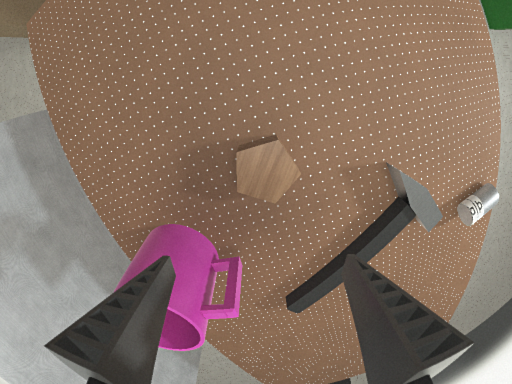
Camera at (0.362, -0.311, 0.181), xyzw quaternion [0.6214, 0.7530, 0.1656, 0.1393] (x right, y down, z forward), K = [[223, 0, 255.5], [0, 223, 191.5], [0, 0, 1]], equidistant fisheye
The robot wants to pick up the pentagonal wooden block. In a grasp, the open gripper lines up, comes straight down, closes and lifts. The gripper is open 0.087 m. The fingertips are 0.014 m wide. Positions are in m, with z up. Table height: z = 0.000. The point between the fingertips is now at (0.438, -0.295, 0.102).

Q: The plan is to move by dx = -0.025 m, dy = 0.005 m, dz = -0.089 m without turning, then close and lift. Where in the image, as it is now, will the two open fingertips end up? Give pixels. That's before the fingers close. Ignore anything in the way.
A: (215, 165) and (323, 164)

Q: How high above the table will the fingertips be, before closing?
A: 0.013 m

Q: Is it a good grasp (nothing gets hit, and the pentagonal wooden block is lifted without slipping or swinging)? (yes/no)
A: yes
